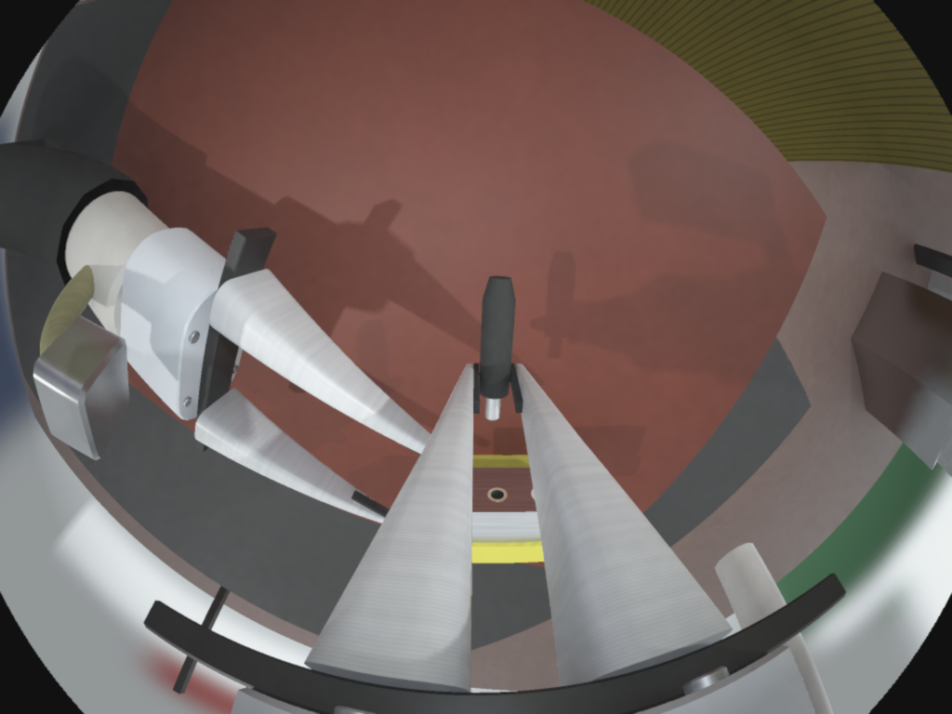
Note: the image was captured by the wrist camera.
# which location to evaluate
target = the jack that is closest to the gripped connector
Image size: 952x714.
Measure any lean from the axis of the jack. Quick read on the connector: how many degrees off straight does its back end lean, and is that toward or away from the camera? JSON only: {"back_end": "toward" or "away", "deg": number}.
{"back_end": "away", "deg": 2}

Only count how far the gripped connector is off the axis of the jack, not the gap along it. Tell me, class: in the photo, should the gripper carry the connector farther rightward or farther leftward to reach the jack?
It should carry it farther rightward.

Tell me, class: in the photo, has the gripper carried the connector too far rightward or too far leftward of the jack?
It has carried it too far leftward.

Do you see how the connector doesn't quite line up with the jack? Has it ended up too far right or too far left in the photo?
It's ended up too far left.
